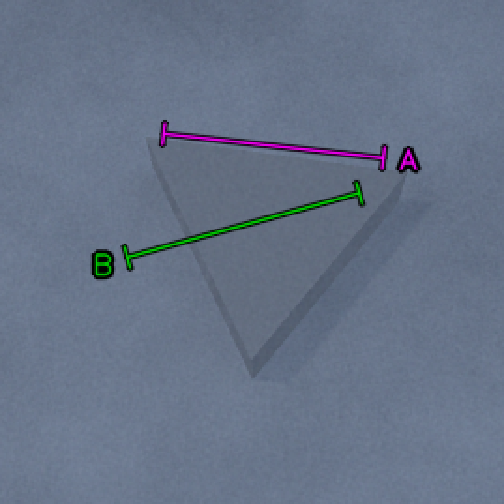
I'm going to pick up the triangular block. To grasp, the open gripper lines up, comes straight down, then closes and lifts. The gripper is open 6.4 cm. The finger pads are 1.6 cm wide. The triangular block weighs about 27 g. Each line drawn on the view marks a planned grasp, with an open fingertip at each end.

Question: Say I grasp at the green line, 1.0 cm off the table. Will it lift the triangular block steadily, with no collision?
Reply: No.
